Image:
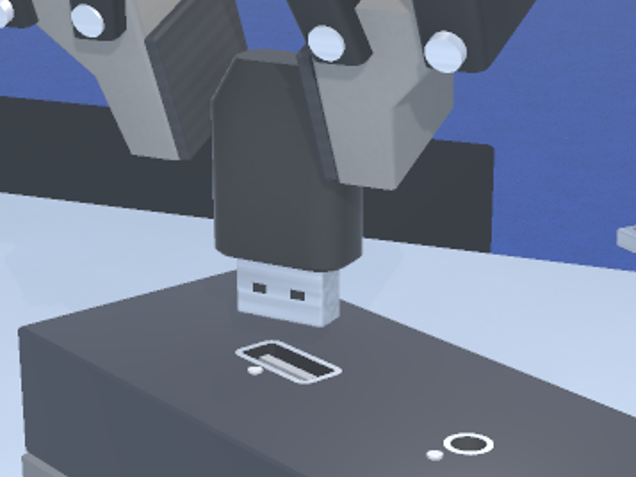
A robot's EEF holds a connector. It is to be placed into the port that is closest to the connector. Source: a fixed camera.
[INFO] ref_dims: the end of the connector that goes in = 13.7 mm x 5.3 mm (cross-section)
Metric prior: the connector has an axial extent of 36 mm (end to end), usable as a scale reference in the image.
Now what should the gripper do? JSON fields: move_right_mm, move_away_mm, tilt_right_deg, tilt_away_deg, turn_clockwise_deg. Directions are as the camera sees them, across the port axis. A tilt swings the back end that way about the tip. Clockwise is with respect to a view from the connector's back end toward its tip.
{"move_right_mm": -0.1, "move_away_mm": 0.1, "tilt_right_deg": 0, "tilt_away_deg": 0, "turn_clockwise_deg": 21}

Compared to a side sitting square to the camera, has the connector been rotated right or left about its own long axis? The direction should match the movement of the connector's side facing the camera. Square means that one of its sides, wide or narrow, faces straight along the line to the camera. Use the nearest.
left

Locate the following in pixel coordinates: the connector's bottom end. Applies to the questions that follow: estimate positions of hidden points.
(288, 314)

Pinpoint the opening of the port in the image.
(287, 361)

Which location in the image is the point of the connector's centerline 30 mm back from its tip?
(286, 102)

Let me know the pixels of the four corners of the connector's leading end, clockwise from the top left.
(236, 312), (255, 300), (341, 316), (322, 329)

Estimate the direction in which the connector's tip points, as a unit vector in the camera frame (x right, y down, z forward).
[0.01, 0.94, 0.34]

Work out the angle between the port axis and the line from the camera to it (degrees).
68°

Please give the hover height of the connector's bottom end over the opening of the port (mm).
7.1 mm

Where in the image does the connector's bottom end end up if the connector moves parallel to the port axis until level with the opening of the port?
(288, 361)

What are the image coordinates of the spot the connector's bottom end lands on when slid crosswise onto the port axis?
(287, 314)
